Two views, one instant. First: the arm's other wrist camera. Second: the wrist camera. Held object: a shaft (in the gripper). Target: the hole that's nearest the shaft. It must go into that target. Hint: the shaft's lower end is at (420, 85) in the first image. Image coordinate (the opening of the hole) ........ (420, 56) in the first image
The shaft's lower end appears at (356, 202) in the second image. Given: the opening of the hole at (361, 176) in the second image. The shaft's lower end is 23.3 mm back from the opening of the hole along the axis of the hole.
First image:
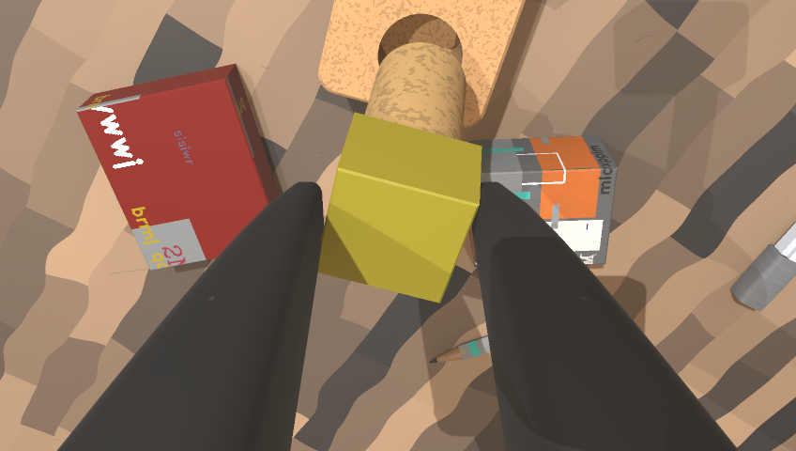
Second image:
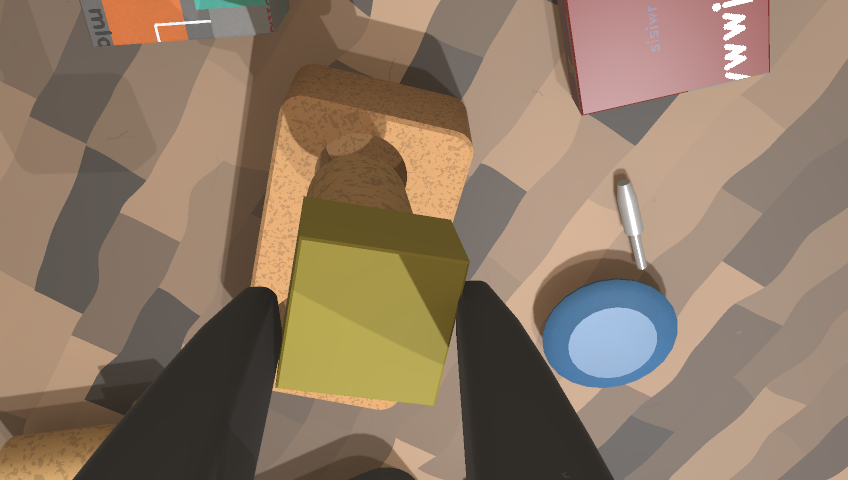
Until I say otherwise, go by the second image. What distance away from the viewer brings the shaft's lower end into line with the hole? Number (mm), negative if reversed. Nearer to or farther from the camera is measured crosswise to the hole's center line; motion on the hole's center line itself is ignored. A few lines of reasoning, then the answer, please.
The second image: tip at (356, 202), hole at (361, 176)
The first image: tip at (420, 85), hole at (420, 56)
Let g be the gap along the axis, d the offset away from the second image's camera, and s the offset to the right in the second image
s ≈ -0.1 mm
In the second image it looks 7.8 mm out along the axis: 0.43 g + 0.9 d = 7.8
In the first image it looks 9.0 mm out along the axis: 0.29 g - 0.91 d - 0.29 s = 9.0
Solving: g = 23.3 mm, d = -2.4 mm
=> 2.4

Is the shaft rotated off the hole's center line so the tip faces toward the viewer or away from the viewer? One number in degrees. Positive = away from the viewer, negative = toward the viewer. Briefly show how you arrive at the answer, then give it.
Tip at (356, 202)
50 mm back along its center line: (364, 268)
If it were straight, that would be at (342, 297)
The difference has a component of 29.8 px toward the viewer
At about 3.51 px/mm, that's 29.8 / 3.51 = 8.5 mm
Its rear end leans asin(8.5 / 50) = 10° that way, so its tip points away from the viewer
=> 10

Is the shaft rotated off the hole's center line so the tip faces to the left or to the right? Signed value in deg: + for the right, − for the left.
-5
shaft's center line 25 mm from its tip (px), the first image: (413, 124)
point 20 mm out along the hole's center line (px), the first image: (421, 74)
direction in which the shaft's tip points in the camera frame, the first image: [0.11, -0.62, 0.77]
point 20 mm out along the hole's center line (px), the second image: (356, 204)
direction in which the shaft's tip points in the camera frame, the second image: [-0.12, -0.36, 0.93]
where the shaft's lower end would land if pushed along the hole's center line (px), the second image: (361, 169)
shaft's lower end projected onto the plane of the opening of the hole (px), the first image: (419, 63)

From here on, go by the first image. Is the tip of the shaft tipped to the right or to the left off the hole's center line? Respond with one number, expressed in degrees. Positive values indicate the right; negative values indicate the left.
7

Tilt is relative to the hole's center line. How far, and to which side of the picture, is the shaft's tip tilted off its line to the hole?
7° to the right
